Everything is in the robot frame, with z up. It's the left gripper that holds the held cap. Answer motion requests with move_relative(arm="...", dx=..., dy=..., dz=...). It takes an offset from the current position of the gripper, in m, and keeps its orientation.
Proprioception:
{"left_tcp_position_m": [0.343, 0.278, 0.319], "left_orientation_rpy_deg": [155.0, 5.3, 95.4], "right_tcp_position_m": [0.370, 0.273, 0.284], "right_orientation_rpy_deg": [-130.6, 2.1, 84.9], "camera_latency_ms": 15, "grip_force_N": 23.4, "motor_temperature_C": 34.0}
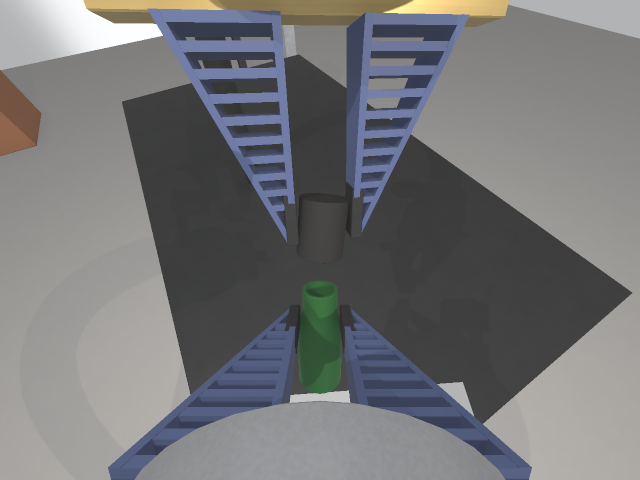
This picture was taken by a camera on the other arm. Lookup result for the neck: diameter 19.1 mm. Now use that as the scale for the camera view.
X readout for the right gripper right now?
0.370 m
